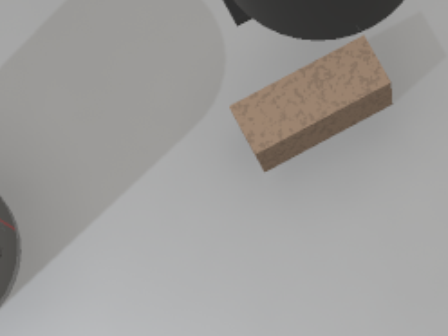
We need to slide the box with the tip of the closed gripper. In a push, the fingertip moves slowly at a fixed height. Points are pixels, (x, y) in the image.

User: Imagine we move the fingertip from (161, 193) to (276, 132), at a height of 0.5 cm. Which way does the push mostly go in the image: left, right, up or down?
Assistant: right

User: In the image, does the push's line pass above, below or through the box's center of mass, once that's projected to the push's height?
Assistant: Through it

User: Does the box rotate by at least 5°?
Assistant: No
